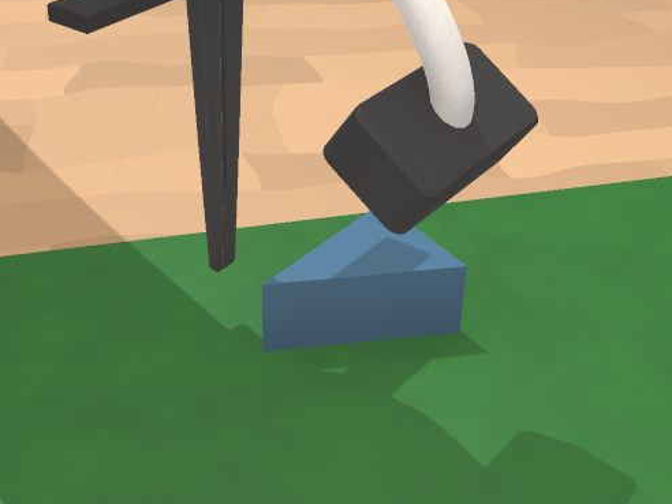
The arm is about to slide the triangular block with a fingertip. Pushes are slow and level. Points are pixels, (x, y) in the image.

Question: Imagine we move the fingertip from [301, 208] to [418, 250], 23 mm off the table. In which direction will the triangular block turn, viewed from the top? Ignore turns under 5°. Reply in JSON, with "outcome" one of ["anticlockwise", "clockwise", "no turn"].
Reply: {"outcome": "clockwise"}
